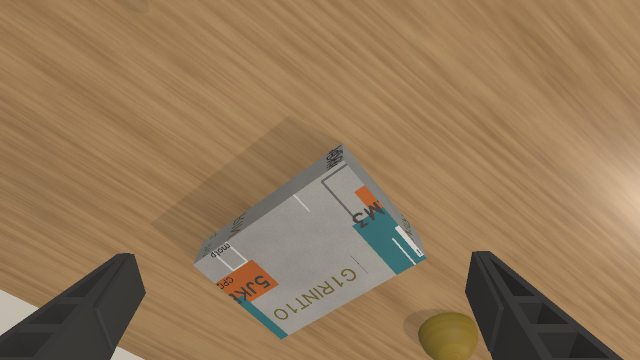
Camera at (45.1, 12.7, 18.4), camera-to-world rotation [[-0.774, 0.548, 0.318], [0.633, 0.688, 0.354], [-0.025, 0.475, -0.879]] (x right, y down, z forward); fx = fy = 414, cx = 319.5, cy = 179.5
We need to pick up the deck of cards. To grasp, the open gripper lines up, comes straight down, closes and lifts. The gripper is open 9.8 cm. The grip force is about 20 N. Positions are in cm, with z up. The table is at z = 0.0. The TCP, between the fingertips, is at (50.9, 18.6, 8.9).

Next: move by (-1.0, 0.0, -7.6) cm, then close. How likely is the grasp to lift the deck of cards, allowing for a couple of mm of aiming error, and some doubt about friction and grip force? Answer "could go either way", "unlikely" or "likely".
unlikely

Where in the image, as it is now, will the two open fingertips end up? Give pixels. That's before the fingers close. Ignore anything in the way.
(221, 150) and (438, 147)

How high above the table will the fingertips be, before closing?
1.3 cm

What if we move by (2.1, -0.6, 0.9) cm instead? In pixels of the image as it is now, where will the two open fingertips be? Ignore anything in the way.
(68, 316) and (403, 316)

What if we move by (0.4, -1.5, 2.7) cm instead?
(36, 319) and (456, 319)

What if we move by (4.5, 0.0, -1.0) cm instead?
(71, 315) and (345, 314)
